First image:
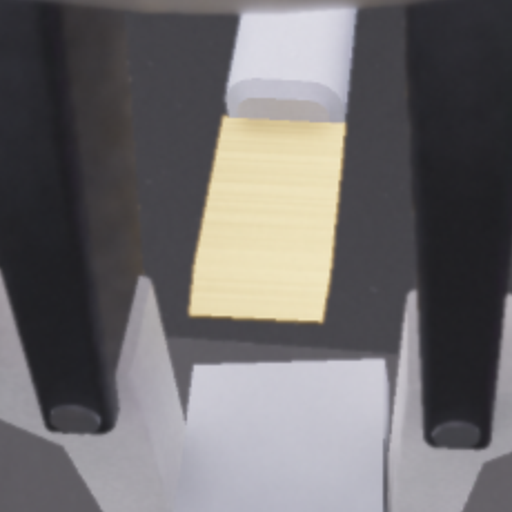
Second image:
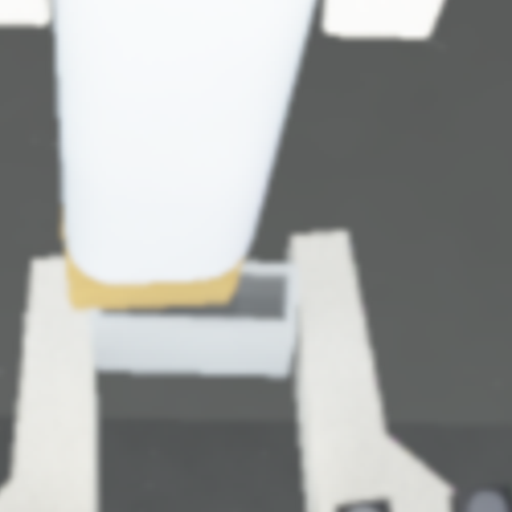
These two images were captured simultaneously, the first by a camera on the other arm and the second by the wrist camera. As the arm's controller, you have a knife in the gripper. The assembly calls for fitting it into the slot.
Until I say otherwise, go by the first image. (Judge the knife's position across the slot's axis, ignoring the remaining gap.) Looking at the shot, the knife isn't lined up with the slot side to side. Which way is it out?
Left
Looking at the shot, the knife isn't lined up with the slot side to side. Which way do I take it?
Right
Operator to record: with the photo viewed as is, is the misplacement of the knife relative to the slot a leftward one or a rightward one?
Leftward
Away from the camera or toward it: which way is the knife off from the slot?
toward
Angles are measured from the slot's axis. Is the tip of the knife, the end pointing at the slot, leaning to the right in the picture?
No
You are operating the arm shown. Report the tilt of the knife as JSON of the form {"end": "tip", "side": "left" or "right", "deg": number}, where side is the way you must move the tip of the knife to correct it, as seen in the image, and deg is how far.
{"end": "tip", "side": "right", "deg": 2}
